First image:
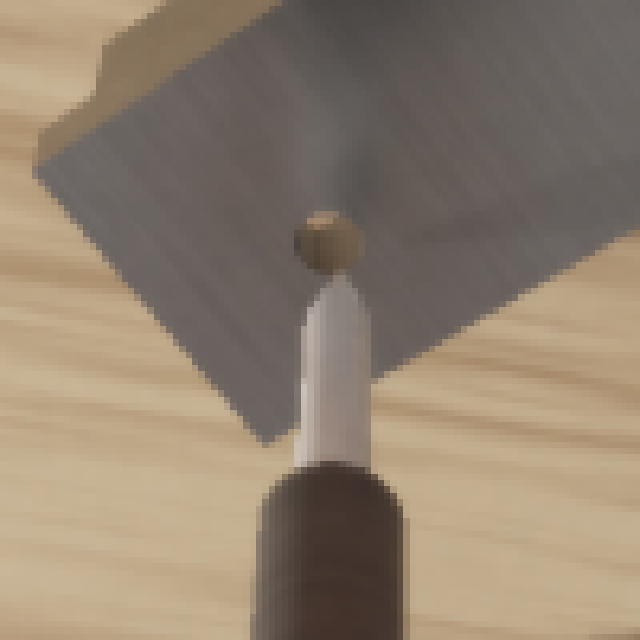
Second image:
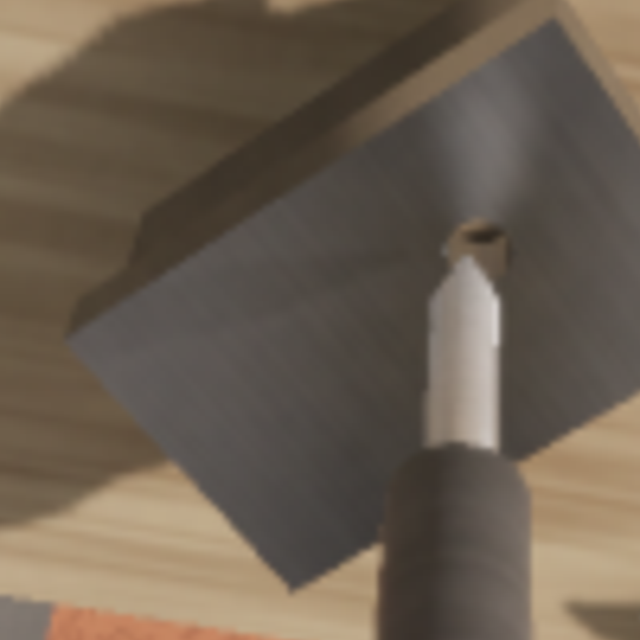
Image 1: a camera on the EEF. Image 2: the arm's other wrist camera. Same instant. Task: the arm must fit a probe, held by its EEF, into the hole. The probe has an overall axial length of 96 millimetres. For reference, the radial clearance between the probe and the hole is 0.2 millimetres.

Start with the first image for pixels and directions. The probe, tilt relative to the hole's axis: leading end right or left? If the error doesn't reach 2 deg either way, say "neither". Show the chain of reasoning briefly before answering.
Leading end at (340, 275)
30 mm back along its center line: (333, 466)
If it were straight, that would be at (334, 471)
The difference has a component of 0.8 px left
At about 13.01 px/mm, that's 0.8 / 13.01 = 0.1 mm
Its rear end leans asin(0.1 / 30) = 0° that way
Answer: neither
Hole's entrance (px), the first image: (328, 243)
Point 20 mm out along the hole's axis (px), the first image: (323, 364)
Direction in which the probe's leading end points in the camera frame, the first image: [0.00, -0.65, 0.76]
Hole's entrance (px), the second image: (479, 252)
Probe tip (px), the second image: (466, 258)
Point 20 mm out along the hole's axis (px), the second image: (476, 367)
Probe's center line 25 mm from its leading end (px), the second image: (461, 413)
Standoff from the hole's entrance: 3.5 mm
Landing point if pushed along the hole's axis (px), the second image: (467, 240)
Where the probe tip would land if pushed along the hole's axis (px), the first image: (340, 255)
